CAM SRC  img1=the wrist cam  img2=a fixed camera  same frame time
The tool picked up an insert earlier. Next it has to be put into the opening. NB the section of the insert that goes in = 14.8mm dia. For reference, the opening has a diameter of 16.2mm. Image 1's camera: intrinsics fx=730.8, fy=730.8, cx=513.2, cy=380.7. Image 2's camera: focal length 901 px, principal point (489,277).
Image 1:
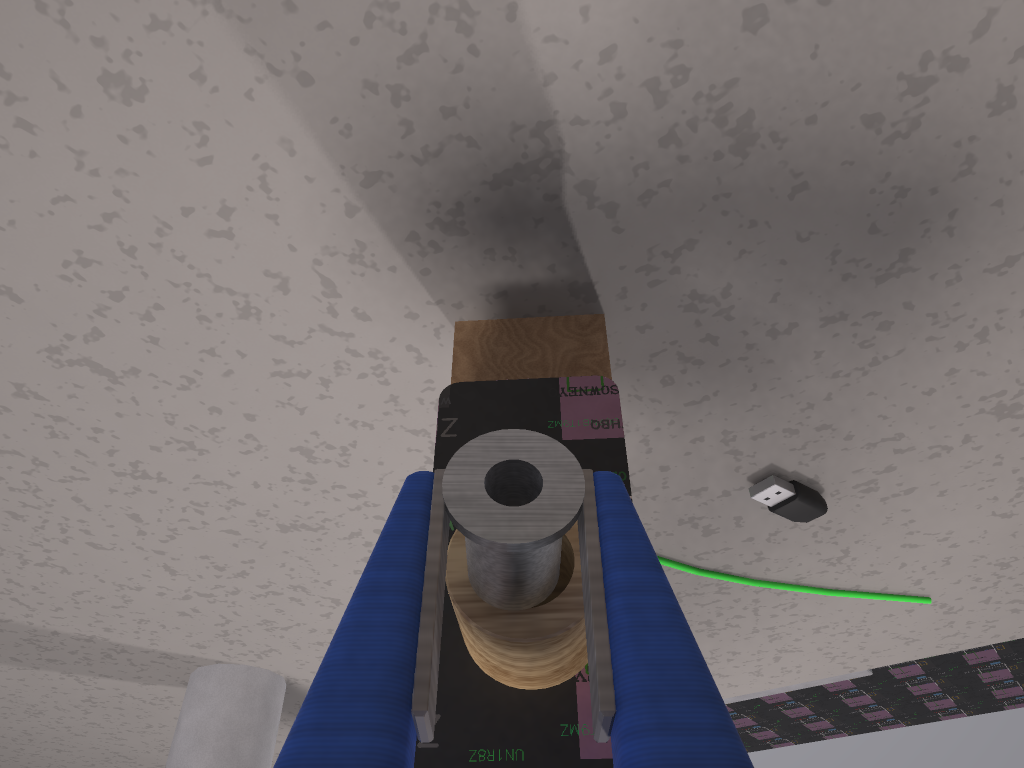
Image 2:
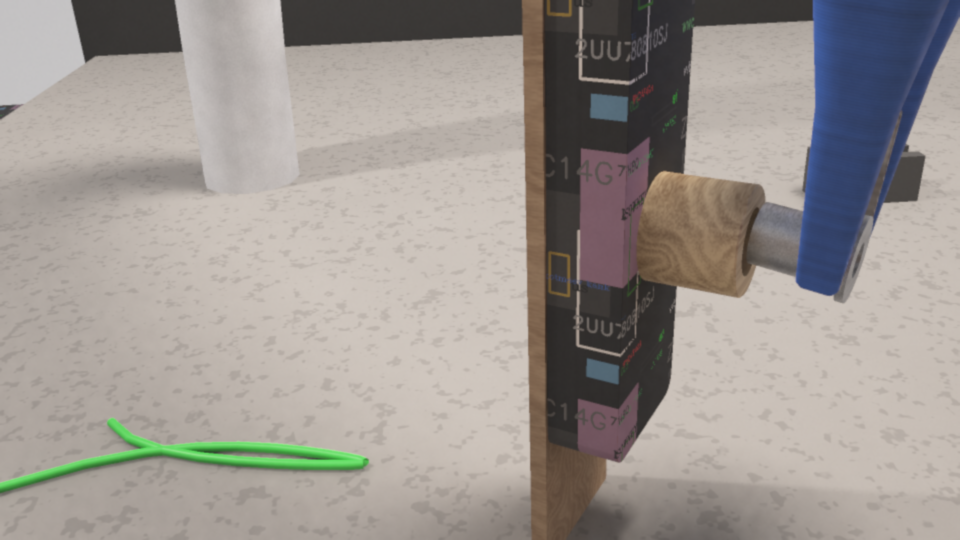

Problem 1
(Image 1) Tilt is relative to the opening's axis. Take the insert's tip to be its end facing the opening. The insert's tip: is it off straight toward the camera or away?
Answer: Toward, by 5°.
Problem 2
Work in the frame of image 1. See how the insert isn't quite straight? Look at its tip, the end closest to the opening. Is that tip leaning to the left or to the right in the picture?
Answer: Left
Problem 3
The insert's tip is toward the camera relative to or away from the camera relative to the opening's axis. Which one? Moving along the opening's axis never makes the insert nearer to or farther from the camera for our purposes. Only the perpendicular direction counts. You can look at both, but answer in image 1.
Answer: toward
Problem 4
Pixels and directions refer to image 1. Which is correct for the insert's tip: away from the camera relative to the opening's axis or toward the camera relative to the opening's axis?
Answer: toward
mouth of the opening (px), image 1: (524,560)
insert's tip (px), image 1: (513,568)
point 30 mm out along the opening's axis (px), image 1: (511,457)
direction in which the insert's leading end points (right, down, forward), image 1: [0.00, 0.71, 0.70]
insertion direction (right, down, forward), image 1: [0.07, 0.64, 0.76]
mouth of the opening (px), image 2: (751,241)
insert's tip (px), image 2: (758,232)
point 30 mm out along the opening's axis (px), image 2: (891,264)
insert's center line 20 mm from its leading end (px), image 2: (847,257)
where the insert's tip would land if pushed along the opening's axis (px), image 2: (753,232)
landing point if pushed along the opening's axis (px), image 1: (514,571)
